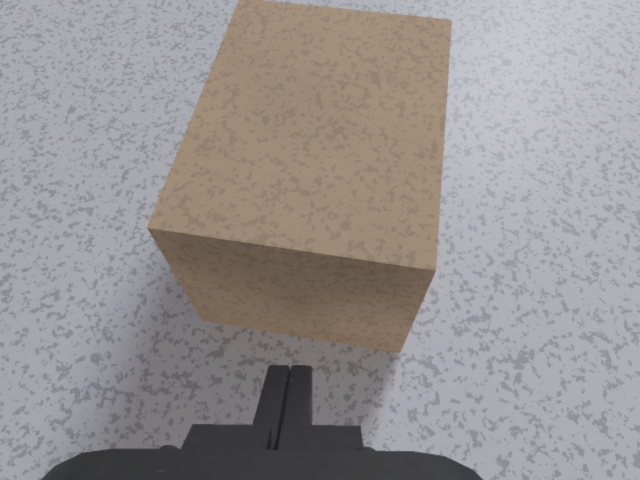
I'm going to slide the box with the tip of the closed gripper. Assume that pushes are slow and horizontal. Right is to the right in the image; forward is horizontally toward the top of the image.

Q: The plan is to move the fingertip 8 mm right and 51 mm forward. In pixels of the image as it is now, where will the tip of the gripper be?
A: (319, 239)

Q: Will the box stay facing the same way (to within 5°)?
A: Yes.
